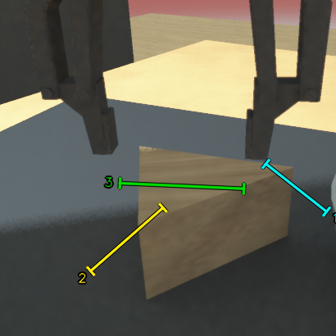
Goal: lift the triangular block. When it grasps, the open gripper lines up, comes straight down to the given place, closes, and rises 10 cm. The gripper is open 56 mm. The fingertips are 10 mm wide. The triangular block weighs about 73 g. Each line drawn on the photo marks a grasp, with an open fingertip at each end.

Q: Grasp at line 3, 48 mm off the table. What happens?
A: The fingers miss it, and close on air.
